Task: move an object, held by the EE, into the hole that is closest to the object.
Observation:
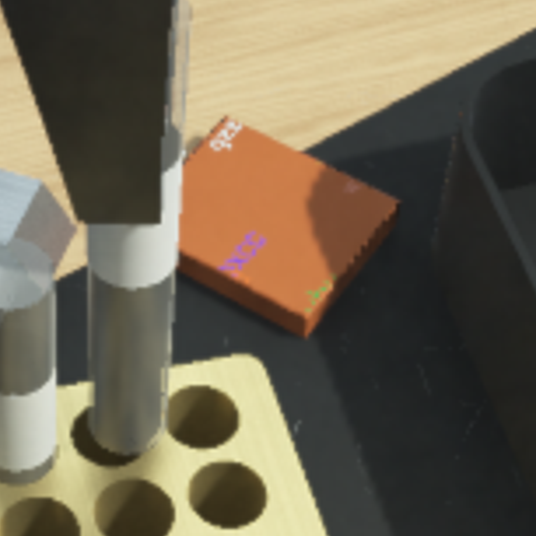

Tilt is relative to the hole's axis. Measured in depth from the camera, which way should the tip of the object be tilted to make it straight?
Away from the camera

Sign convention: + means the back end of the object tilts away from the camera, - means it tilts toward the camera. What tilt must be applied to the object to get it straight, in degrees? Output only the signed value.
-2

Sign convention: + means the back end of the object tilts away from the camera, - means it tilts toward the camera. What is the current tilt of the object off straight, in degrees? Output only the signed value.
+2

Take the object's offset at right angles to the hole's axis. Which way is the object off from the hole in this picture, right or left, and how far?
Right, 3.7 mm

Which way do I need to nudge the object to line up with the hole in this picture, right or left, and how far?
Left, 3.7 mm

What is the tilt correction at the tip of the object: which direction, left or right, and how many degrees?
Left, 2°

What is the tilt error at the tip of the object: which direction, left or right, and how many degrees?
Right, 2°
